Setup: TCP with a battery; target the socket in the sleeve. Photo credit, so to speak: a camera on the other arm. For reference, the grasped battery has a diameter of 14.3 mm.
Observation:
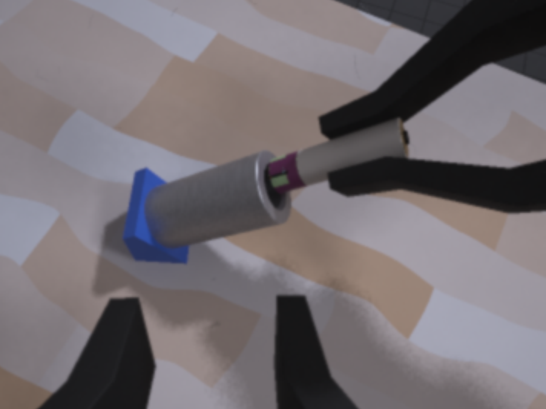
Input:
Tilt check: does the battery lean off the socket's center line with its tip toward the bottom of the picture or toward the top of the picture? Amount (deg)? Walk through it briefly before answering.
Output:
Tip at (276, 176)
50 mm back along its center line: (404, 138)
If it were straight, that would be at (404, 138)
The difference has a component of 0.7 px toward the top of the picture
At about 2.95 px/mm, that's 0.7 / 2.95 = 0.2 mm
Its back end leans asin(0.2 / 50) = 0° that way
So: 0°
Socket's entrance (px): (275, 187)
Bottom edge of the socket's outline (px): (280, 206)
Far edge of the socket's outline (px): (282, 184)
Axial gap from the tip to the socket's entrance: 0.2 mm
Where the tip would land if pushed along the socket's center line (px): (276, 176)
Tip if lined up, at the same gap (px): (276, 186)
